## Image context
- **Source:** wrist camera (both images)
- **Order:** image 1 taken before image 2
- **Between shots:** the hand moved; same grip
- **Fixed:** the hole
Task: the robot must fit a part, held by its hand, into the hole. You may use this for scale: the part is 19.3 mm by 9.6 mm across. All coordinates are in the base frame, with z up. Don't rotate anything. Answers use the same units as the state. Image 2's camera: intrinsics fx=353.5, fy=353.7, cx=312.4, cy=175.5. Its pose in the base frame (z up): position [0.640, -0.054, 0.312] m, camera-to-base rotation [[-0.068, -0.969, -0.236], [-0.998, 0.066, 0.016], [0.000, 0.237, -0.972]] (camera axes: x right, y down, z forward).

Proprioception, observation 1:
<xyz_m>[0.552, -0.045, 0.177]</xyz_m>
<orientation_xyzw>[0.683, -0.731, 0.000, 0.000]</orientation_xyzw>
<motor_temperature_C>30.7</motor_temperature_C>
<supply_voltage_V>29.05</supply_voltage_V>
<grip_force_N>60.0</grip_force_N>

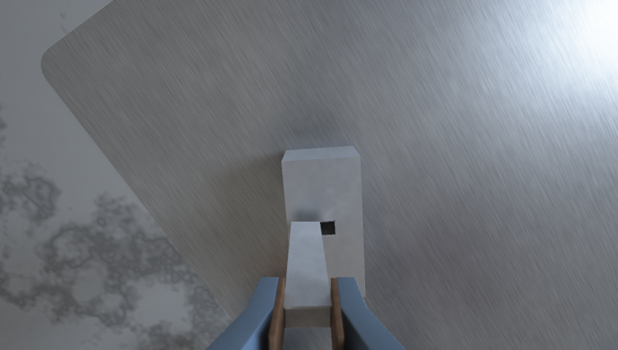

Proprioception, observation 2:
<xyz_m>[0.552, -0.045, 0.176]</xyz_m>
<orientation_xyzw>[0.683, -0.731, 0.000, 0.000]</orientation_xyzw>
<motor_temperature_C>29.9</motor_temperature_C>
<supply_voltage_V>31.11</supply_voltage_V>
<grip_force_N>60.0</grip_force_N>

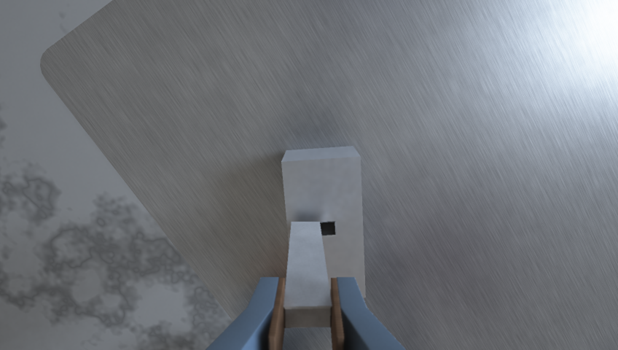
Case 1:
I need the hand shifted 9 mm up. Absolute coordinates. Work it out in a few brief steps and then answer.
Now at [0.552, -0.045, 0.176]
Move by [0.000, 0.000, 0.009]
x: 0.552 + 0.000 = 0.552
y: -0.045 + 0.000 = -0.045
z: 0.176 + 0.009 = 0.185
=> [0.552, -0.045, 0.185]
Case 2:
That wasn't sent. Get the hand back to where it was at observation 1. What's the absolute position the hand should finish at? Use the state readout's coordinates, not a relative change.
[0.552, -0.045, 0.177]
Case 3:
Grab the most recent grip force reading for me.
60.0 N
